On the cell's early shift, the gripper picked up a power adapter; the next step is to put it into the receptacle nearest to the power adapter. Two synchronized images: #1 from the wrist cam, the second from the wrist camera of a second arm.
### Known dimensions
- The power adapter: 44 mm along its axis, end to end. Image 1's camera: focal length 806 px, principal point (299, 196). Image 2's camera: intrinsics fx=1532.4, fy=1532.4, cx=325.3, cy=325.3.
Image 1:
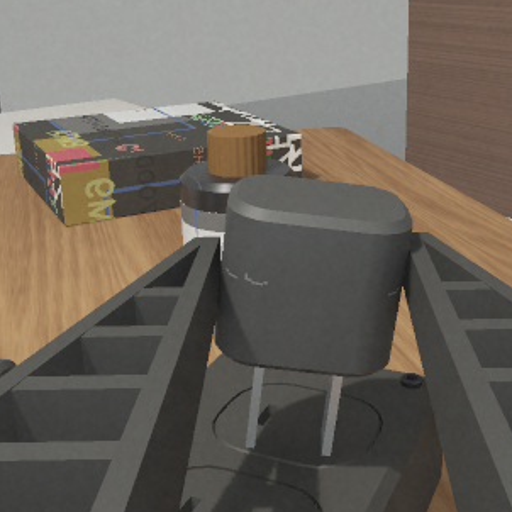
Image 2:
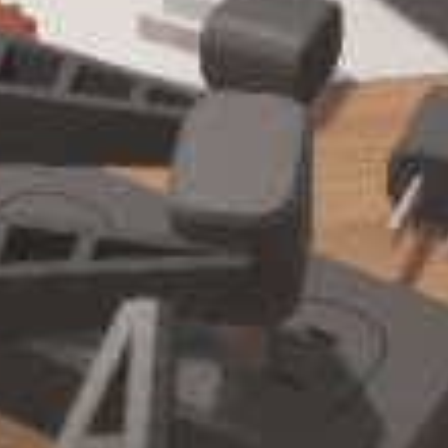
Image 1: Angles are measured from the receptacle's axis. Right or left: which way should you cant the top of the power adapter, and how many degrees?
Left, 8 degrees

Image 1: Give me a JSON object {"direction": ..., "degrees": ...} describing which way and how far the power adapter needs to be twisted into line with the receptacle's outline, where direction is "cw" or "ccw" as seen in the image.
{"direction": "cw", "degrees": 23}

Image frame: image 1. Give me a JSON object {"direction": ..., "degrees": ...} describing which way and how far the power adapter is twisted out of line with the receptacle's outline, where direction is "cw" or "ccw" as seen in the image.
{"direction": "ccw", "degrees": 23}

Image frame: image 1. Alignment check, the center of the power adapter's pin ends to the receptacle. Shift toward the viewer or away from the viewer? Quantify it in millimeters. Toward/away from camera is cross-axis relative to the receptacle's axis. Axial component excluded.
Away, 9.3 mm

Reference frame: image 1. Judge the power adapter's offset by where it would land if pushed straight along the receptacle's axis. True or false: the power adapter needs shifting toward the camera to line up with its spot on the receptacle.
False

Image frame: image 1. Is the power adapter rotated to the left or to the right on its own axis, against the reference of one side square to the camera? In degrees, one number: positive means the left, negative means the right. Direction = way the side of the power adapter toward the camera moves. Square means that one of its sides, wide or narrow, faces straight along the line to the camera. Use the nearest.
-3

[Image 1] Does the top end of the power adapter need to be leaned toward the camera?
No
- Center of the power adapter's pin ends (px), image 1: (288, 442)
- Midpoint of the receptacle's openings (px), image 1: (297, 421)
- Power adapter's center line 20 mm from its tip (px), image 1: (302, 337)
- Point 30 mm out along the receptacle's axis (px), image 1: (294, 268)
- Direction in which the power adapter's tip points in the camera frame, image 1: [-0.12, 0.94, 0.32]
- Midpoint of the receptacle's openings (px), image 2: (304, 357)
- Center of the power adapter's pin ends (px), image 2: (251, 336)
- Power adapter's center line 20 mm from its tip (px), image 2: (246, 259)
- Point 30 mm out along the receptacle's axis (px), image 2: (310, 221)
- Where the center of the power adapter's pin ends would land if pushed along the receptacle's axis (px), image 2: (251, 345)
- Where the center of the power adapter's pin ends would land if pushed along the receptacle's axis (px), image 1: (288, 452)
